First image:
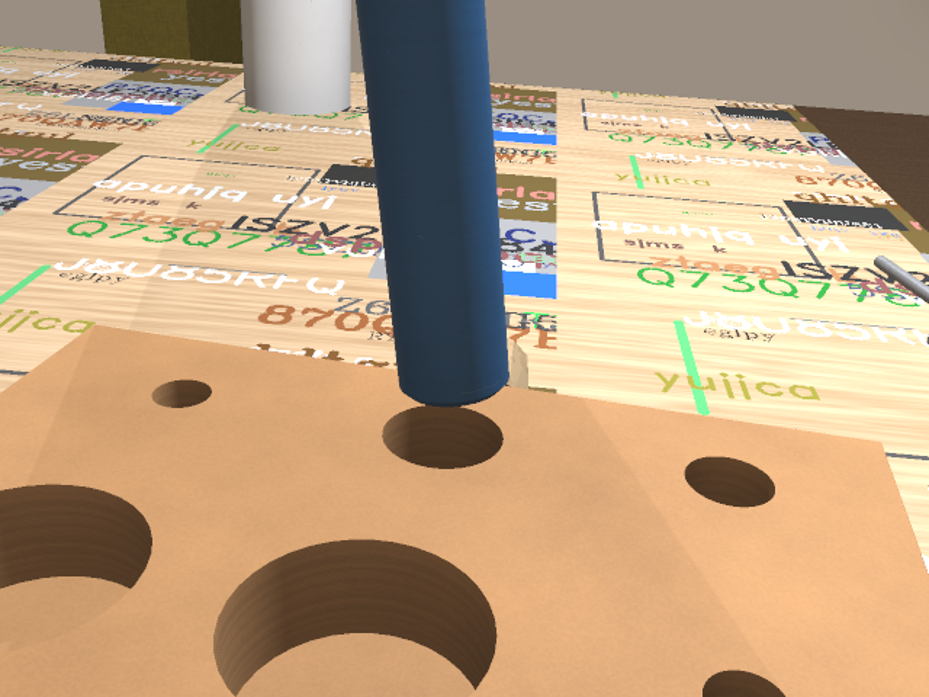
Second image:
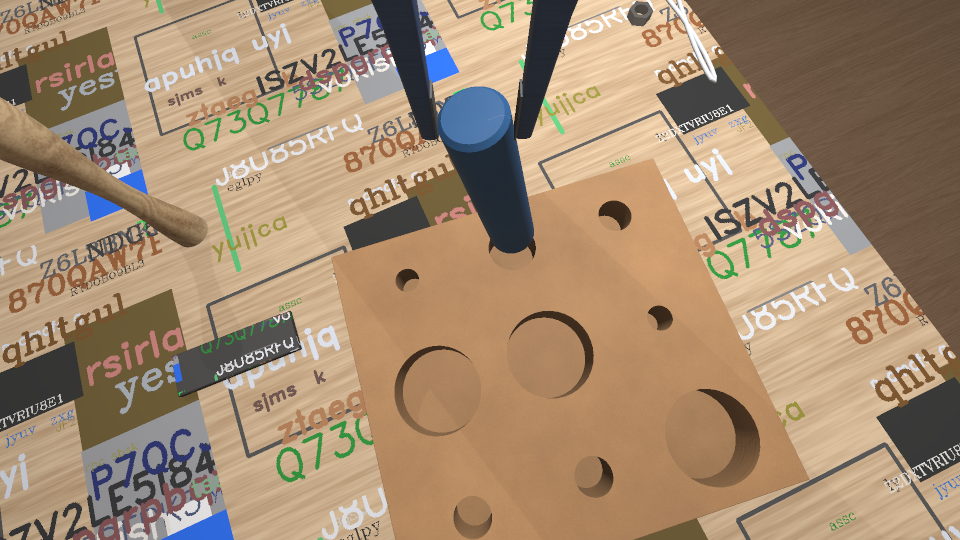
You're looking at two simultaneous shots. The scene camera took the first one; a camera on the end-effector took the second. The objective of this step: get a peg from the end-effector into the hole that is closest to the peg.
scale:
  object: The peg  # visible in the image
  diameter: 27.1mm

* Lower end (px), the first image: [454, 386]
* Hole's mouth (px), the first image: [442, 435]
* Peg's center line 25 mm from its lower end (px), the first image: [446, 290]
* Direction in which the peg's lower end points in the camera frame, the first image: [0.08, 0.93, 0.37]
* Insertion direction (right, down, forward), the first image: [-0.06, 0.89, 0.44]
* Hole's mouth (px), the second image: [512, 247]
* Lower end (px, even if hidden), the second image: [512, 233]
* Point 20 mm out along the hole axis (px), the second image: [513, 236]
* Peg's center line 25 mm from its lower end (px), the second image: [506, 217]
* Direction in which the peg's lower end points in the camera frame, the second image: [0.20, 0.28, 0.94]
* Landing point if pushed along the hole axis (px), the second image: [511, 239]
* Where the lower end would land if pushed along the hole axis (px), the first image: [452, 425]
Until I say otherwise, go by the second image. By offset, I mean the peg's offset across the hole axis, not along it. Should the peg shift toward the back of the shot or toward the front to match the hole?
Toward the front
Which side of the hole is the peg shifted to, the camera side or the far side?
The far side, 5.3 mm.
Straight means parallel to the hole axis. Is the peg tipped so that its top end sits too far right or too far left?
left
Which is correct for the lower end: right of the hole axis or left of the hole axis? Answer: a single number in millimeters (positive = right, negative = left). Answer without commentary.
-1.0
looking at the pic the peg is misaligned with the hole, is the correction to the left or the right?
to the right
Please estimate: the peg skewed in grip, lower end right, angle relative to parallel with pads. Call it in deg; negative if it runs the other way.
11
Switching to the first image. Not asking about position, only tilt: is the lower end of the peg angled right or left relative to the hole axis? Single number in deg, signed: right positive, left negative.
8
